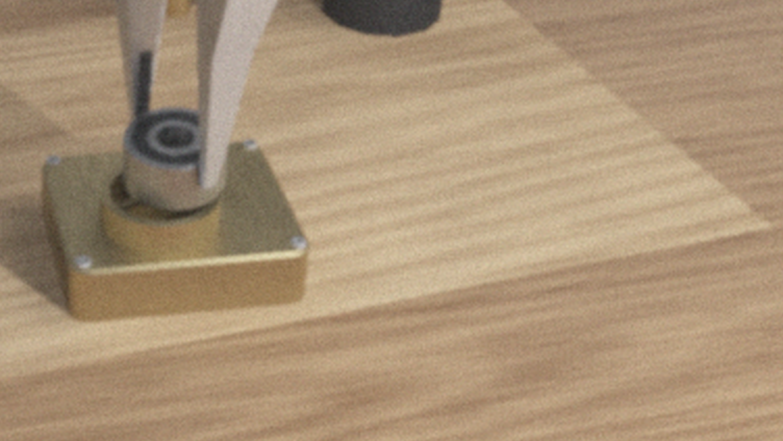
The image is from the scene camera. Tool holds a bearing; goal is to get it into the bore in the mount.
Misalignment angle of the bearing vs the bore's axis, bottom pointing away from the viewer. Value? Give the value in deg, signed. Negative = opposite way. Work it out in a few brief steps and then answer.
If it were straight, the bearing would be seen about 56° from end-on
It's seen about 51° from end-on
Its rear end leans 56 - 51 = 5° toward the viewer, so its bottom points away from the viewer
Answer: 5
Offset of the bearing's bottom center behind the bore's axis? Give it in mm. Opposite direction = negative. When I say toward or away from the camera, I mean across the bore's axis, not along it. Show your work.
Bottom at (174, 177), bore at (160, 191)
Gap along the axis ≈ 4.2 mm
Pushed straight in, it lands at (173, 185)
Its miss has a component of 6.7 px away from the viewer
Scale that way ≈ 1.37 px/mm
Offset = 6.7 / 1.37 = 4.9 mm
Answer: 4.9
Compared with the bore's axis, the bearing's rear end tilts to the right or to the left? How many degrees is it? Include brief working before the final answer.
Bottom at (174, 177)
20 mm back along its center line: (175, 138)
If it were straight, that would be at (176, 136)
The difference has a component of 1.2 px to the left
At about 2.49 px/mm, that's 1.2 / 2.49 = 0.5 mm
Its rear end leans asin(0.5 / 20) = 1° that way, so its bottom points to the right
Answer: 1 degree left
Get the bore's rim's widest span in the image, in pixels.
102
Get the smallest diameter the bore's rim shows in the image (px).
57
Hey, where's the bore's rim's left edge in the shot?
(109, 188)
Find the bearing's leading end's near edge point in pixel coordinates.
(172, 209)
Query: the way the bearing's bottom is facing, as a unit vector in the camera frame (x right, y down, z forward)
[0.06, 0.79, 0.61]
